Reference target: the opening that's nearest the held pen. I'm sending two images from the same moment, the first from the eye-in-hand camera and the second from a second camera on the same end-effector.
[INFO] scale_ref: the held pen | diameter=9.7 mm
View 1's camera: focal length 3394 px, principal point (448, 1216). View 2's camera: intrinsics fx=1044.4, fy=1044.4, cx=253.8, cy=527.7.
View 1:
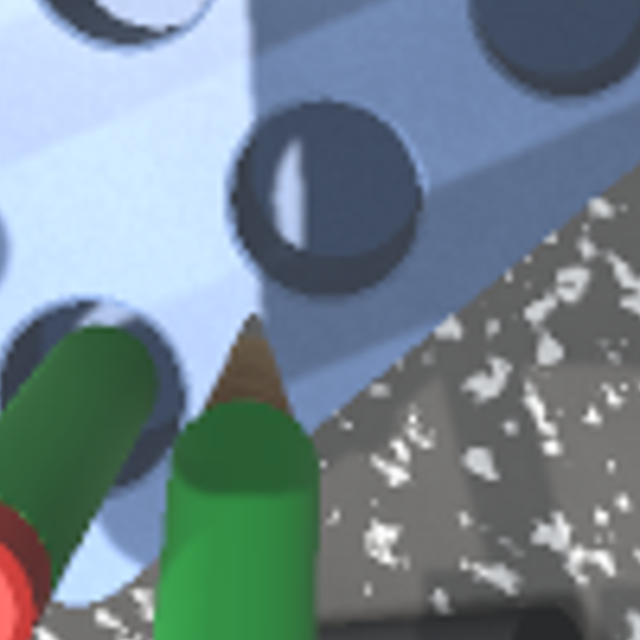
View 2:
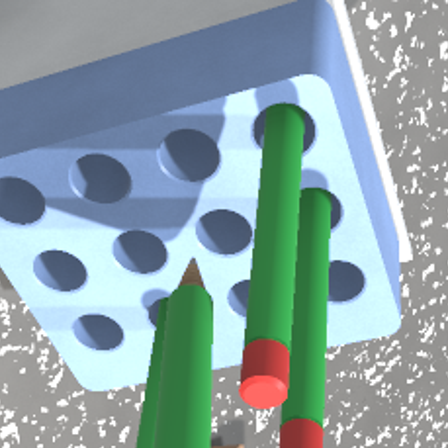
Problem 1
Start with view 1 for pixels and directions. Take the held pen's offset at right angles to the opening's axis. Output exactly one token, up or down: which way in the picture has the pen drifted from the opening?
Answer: down

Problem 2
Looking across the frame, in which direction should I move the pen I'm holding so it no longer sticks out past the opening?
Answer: To the right.

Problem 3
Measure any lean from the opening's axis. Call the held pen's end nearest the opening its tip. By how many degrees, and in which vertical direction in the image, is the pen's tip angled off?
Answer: 17° up

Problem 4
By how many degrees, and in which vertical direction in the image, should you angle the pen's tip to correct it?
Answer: 17° down
